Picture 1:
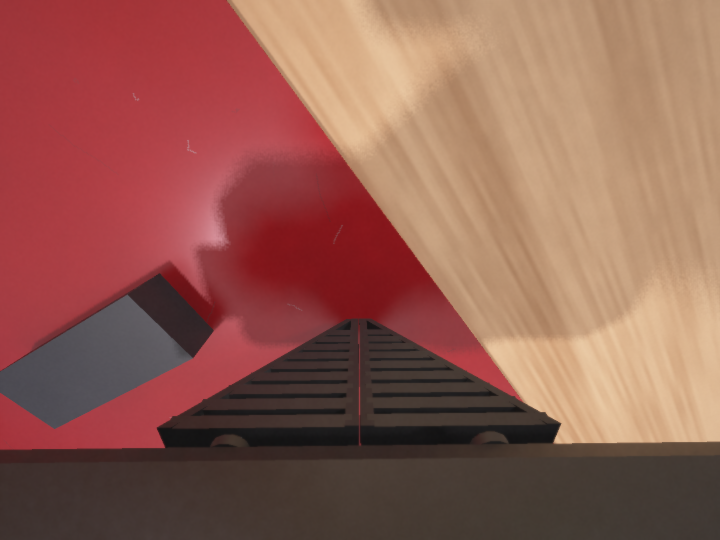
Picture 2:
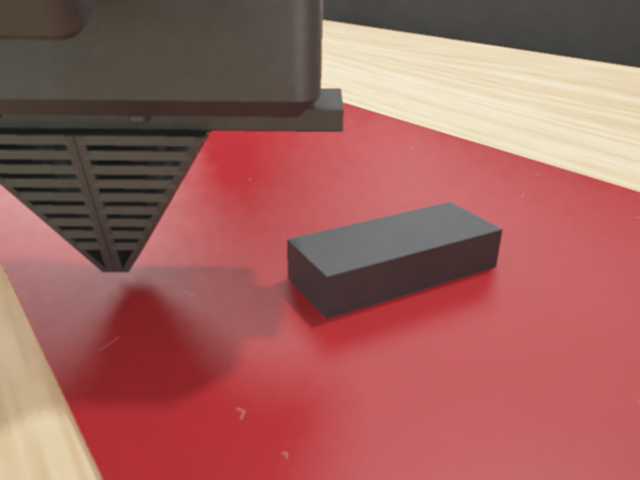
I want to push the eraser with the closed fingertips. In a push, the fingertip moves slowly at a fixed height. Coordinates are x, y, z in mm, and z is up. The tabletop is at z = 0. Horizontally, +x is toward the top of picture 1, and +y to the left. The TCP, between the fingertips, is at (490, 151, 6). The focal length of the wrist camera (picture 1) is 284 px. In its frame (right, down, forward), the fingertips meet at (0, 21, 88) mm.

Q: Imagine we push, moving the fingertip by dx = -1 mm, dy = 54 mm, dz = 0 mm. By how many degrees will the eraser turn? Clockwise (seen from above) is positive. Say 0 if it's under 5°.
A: 0

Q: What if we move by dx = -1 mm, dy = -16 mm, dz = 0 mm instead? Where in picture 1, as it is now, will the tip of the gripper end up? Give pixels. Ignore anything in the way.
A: (411, 340)
